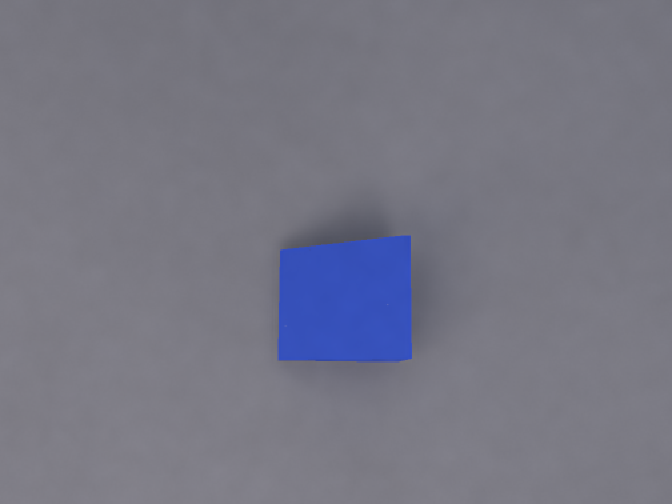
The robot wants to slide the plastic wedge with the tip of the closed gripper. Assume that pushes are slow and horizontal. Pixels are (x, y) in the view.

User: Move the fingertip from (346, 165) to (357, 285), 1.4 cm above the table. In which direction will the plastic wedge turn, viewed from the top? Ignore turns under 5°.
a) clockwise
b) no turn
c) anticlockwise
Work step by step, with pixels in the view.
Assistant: In the view, it goes mostly down.
The center of mass is at (355, 303).
The push's line passes through the center of mass.
Pushing down, through the center of mass, slides it with almost no turn.
Answer: b
